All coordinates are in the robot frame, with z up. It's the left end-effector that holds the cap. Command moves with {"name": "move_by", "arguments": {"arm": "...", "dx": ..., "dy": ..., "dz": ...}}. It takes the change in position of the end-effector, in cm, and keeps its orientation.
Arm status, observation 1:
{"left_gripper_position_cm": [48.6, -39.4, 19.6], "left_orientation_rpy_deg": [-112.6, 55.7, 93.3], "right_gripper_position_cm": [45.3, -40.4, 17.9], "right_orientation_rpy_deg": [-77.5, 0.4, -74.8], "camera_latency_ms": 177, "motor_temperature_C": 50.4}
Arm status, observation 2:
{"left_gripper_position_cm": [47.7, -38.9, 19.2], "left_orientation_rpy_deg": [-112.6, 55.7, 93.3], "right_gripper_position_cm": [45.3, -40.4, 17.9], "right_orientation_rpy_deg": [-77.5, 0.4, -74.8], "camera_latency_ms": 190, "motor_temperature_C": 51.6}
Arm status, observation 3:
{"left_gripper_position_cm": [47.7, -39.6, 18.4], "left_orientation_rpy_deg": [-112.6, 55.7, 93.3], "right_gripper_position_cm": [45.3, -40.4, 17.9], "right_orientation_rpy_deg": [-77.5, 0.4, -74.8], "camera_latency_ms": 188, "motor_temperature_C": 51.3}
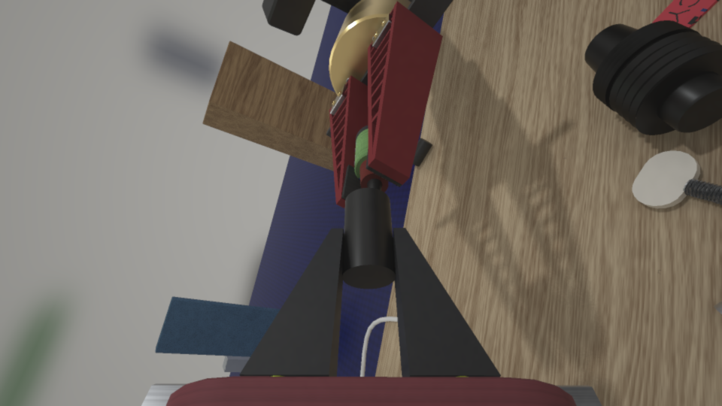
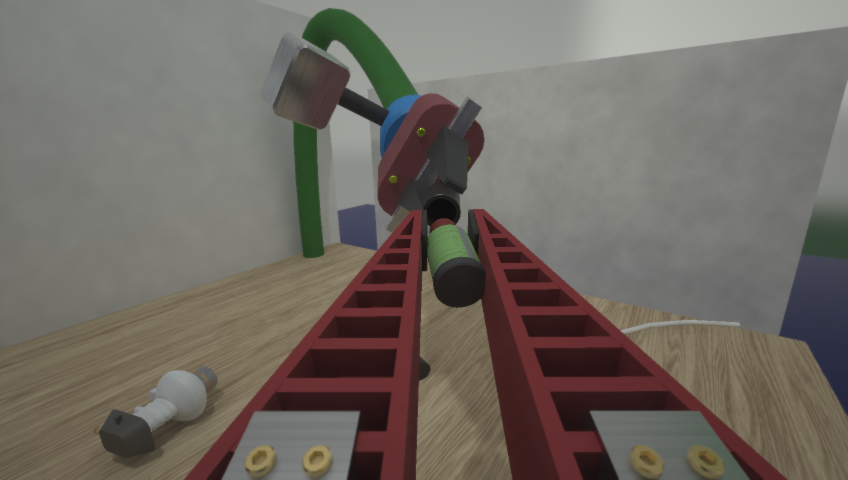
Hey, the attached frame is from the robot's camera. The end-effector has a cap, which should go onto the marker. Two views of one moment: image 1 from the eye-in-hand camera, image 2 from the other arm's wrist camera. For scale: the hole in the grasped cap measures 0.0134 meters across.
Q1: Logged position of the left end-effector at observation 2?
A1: [47.7, -38.9, 19.2]
